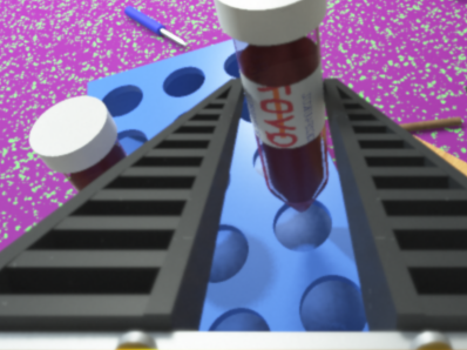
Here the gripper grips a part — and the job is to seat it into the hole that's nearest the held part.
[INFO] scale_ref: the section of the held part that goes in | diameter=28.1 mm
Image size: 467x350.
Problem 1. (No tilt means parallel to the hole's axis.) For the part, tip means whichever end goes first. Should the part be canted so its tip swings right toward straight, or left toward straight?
Right
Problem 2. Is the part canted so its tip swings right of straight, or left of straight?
Left
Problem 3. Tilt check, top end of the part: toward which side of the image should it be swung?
Left
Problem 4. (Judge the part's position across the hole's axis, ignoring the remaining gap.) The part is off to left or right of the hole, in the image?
Right
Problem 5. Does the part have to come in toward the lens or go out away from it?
in
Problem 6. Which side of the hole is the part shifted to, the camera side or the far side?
The far side, 1.0 mm.
